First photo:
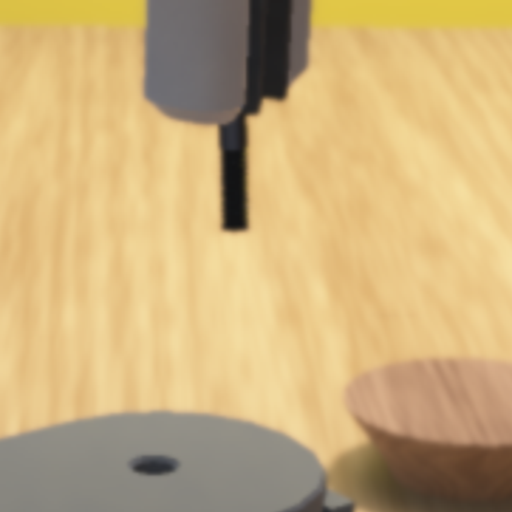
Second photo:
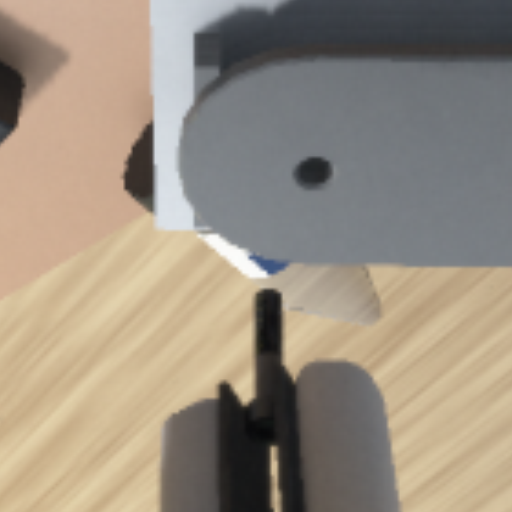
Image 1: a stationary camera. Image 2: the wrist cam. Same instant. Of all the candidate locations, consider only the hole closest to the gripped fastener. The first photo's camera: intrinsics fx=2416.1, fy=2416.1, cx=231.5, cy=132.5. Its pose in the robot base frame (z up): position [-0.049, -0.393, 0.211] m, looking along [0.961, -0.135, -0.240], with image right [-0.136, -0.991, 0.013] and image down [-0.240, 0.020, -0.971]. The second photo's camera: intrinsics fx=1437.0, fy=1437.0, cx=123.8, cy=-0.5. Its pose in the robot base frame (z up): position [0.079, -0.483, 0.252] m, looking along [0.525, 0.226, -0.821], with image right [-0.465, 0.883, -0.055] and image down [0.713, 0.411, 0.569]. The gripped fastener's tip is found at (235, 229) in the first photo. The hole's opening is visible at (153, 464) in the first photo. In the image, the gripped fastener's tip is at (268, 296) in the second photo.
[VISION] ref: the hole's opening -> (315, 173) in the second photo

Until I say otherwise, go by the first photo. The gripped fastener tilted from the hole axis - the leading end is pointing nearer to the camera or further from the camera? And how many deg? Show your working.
If it were straight, the gripped fastener would be seen about 74° from end-on
It's seen about 78° from end-on
Its rear end leans 78 - 74 = 4° further from the camera, so its leading end points nearer to the camera
Answer: nearer, 4°
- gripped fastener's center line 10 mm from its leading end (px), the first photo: (233, 127)
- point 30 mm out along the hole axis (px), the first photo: (155, 170)
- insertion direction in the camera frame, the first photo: [-0.01, 0.97, 0.24]
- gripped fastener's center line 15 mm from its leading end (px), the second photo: (269, 421)
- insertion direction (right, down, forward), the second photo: [0.05, -0.57, 0.82]
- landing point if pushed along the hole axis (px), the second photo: (262, 144)
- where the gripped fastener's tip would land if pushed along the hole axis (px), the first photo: (232, 464)

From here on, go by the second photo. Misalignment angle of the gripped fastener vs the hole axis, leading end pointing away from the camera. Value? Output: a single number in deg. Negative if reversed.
-5
